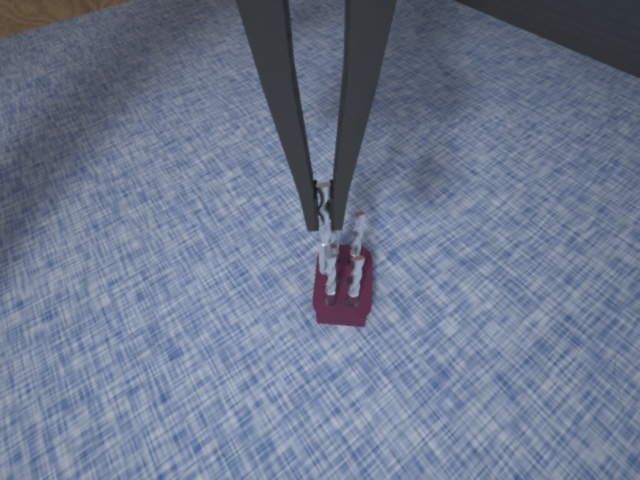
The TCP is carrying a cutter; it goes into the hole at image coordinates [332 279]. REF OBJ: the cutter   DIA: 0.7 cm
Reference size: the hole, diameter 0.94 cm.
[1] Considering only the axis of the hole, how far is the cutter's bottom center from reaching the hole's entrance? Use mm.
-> 27.1 mm

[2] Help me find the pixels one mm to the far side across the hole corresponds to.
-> 1.2

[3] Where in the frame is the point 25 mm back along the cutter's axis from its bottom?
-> [324, 250]

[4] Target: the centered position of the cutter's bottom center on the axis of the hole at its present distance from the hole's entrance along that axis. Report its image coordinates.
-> [332, 261]

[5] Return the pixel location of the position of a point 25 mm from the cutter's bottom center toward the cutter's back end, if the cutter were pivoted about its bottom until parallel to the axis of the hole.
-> [324, 250]

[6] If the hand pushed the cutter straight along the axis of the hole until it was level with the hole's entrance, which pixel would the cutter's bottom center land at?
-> [325, 287]

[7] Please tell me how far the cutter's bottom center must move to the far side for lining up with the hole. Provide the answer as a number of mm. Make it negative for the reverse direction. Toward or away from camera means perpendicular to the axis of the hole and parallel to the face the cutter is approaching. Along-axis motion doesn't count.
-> 6.3

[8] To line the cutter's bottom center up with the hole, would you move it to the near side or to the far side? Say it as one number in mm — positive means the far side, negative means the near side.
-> 6.3

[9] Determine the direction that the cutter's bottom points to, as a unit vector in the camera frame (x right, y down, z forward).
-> [0.02, 0.55, 0.84]

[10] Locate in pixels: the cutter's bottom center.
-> [324, 270]

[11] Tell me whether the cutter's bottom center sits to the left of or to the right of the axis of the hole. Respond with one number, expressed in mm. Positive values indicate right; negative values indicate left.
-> -4.9

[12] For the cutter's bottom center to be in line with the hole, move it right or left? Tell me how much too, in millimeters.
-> 4.9 mm right
